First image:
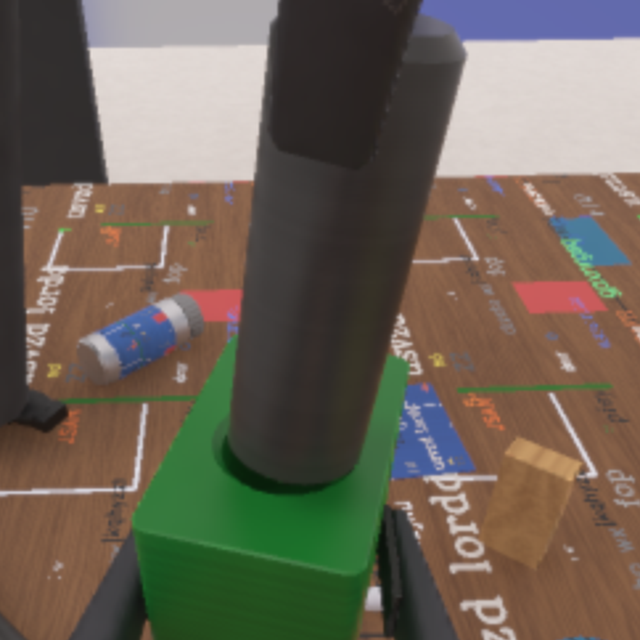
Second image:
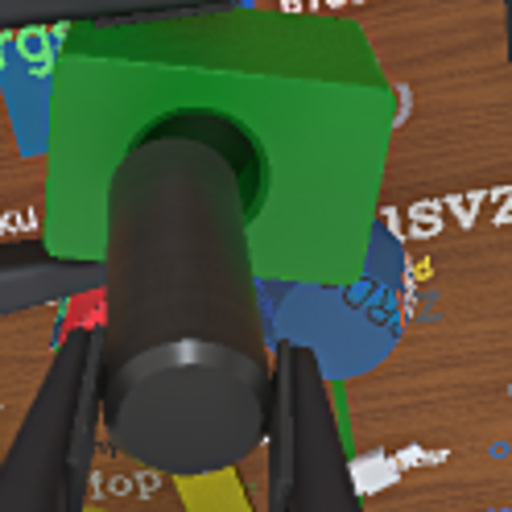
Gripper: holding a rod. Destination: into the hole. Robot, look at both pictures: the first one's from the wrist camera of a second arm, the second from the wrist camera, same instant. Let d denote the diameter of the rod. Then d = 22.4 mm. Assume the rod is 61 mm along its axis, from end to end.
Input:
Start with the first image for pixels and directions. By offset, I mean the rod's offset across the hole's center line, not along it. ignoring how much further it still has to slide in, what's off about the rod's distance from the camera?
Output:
it's too close
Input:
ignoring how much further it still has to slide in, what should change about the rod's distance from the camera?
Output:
make it farther
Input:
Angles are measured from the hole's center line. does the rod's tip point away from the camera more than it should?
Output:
no
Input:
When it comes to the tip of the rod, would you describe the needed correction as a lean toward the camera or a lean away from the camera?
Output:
Away
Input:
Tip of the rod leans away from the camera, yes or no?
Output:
No
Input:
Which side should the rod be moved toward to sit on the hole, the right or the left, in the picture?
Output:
left
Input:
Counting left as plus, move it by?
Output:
1.1 mm
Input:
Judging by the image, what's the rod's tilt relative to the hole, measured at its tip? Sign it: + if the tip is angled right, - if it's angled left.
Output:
-6°
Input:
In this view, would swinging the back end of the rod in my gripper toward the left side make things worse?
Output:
No
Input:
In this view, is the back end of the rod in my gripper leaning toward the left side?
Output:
No
